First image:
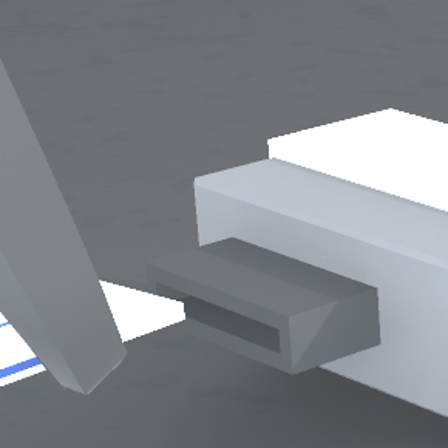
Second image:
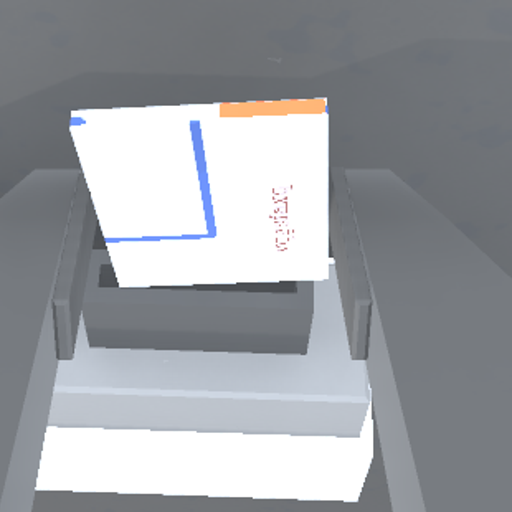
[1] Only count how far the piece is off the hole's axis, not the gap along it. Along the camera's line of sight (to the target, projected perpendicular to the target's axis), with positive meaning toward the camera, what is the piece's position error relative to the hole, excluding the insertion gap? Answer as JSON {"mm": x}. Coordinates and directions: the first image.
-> {"mm": -0.9}

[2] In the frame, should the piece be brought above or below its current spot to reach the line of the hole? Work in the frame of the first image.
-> Below

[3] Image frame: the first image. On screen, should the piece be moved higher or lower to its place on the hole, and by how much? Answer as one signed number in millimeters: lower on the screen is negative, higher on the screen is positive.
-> -6.3 mm

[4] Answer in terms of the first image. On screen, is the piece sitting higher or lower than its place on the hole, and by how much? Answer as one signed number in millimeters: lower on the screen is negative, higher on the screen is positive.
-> +6.3 mm

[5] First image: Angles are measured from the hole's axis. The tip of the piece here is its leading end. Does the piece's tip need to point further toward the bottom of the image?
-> Yes

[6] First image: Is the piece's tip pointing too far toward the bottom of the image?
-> No

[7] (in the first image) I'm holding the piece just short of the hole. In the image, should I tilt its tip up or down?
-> Down

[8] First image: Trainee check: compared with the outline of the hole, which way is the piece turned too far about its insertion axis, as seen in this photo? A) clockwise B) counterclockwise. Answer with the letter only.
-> B

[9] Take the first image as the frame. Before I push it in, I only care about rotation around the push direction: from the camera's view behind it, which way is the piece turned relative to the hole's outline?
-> Counterclockwise

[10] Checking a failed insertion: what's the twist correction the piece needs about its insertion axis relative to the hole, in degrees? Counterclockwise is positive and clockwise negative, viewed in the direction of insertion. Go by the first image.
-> -2°

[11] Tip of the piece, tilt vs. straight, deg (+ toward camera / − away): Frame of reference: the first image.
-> -4°

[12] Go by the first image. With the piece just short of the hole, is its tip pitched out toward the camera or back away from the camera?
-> Back away from the camera

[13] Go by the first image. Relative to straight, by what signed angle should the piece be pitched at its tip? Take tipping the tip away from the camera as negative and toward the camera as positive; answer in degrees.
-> +4°
